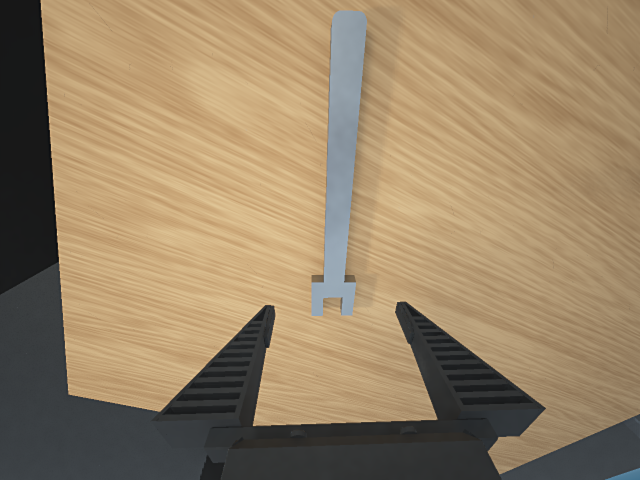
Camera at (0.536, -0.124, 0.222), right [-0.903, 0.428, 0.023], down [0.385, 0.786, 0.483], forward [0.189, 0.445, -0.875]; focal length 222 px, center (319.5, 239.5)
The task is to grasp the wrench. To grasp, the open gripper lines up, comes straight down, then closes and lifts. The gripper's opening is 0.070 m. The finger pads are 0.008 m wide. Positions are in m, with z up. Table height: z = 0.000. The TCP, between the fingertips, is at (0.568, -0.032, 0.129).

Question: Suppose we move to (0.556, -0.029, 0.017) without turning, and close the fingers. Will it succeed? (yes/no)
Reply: no
